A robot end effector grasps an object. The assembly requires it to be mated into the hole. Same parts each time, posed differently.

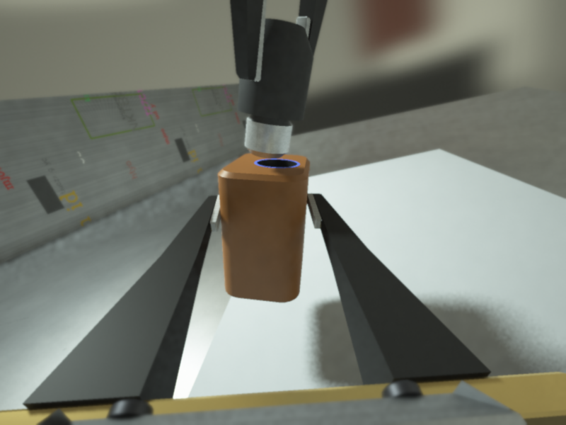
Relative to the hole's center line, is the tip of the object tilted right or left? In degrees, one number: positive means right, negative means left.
-6
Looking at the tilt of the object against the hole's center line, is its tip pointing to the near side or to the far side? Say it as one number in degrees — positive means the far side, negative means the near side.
4
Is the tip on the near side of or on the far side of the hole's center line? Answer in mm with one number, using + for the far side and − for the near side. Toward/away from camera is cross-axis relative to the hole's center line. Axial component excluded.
-9.3
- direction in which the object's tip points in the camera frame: [-0.14, 0.89, 0.43]

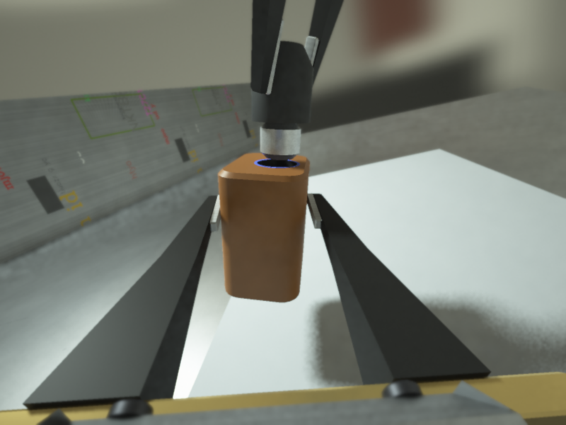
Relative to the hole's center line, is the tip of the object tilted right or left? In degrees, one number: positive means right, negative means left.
0
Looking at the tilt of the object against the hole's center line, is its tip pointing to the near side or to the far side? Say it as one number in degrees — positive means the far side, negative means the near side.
0
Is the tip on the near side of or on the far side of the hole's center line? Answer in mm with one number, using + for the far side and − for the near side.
1.5
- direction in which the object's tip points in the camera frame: [-0.03, 0.93, 0.38]

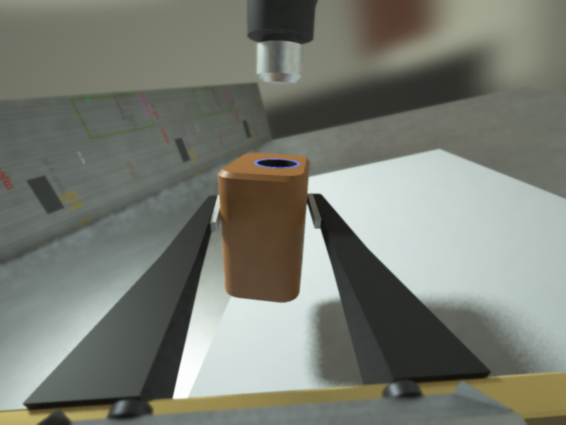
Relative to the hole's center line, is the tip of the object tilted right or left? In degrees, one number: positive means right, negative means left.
0
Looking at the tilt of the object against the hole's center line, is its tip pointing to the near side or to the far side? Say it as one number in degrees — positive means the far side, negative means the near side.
0
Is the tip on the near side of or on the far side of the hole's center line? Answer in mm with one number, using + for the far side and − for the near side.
0.0
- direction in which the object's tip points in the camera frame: [-0.03, 0.93, 0.38]

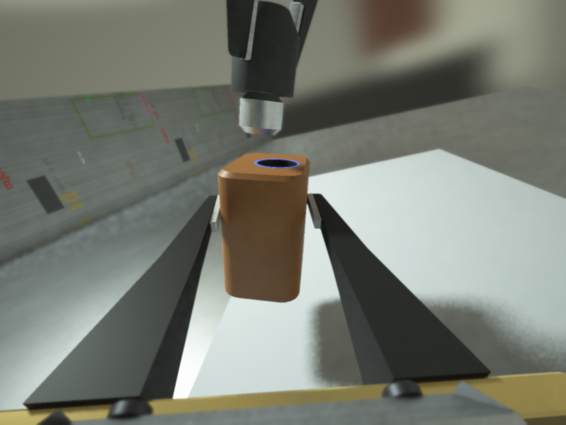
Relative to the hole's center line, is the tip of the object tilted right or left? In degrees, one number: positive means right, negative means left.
-4
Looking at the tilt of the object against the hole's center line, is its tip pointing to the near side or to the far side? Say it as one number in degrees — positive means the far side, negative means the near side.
-1
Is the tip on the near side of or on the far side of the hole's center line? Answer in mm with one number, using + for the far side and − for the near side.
-1.1
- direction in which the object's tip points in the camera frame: [-0.10, 0.93, 0.36]
